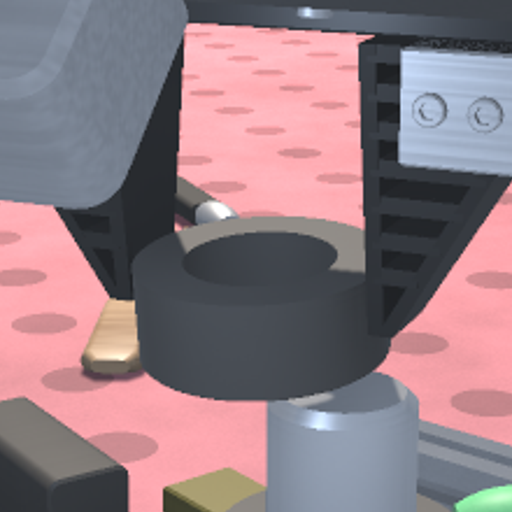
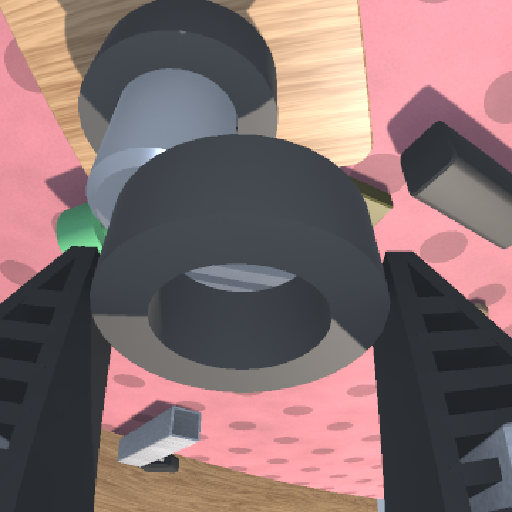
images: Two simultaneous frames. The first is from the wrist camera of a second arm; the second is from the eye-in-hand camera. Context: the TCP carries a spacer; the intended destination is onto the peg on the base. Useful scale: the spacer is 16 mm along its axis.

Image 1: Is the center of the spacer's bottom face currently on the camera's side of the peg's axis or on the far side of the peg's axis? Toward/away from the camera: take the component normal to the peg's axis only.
Far side
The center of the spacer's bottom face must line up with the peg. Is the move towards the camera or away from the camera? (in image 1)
Towards
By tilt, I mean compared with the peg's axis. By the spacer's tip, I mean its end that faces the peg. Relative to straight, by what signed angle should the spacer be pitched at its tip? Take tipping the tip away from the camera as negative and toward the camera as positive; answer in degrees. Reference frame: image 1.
+4°
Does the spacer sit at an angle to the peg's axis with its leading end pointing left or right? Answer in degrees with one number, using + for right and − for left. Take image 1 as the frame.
3
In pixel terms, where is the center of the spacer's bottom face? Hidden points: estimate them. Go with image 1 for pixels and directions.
[265, 348]
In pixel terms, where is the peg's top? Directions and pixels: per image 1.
[342, 389]
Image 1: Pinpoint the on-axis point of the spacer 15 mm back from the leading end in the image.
[260, 262]
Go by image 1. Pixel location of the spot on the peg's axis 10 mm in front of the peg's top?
[343, 330]
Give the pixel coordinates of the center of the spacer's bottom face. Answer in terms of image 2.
[241, 242]
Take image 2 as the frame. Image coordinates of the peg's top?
[154, 213]
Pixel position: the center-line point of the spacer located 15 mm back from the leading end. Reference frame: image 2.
[239, 320]
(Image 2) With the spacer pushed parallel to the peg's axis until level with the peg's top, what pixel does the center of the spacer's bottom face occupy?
[242, 221]
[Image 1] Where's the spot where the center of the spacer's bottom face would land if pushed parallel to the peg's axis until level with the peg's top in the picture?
[265, 373]
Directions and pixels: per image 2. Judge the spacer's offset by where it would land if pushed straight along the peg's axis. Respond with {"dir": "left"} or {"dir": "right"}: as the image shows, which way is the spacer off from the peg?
{"dir": "right"}
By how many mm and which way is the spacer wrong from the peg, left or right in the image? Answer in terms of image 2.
14.3 mm right
